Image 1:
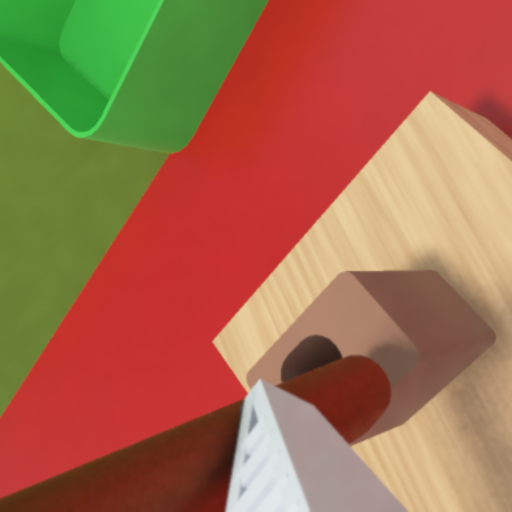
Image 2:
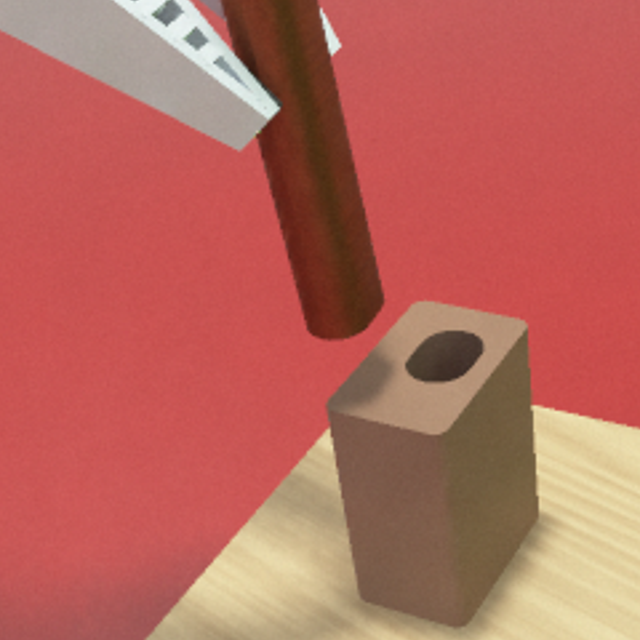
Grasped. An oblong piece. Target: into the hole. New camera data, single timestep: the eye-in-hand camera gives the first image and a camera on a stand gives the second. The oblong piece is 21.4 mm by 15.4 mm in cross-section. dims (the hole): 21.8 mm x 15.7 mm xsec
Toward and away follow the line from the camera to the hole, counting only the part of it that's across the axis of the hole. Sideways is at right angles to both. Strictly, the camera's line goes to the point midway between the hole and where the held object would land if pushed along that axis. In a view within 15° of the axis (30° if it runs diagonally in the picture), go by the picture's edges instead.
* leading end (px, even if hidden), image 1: [354, 395]
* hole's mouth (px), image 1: [311, 370]
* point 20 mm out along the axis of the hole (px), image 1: [270, 380]
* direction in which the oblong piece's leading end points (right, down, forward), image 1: [0.59, 0.01, 0.80]
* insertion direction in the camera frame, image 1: [0.64, 0.07, 0.76]
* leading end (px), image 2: [347, 317]
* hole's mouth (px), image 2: [445, 356]
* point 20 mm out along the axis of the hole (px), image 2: [437, 282]
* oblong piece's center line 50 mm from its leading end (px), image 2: [295, 106]
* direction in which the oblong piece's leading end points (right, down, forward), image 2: [0.16, 0.77, 0.62]
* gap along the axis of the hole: 16.1 mm
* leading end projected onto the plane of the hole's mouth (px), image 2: [356, 376]
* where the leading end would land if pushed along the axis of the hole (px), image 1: [383, 386]
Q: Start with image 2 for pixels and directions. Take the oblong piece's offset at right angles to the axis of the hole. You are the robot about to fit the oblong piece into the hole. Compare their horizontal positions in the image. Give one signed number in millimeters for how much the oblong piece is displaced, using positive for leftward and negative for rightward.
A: +21.1 mm
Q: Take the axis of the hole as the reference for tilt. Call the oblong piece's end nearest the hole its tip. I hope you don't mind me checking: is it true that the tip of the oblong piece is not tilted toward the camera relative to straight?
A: No
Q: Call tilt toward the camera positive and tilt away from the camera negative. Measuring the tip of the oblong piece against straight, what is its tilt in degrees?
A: +3°
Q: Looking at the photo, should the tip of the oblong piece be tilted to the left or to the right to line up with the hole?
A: To the left.
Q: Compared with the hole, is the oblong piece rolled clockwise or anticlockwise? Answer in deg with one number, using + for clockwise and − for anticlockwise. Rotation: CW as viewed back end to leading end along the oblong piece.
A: -6
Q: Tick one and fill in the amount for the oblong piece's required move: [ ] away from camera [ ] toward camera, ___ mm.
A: Away from camera, 3.4 mm
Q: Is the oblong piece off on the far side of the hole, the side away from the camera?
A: No
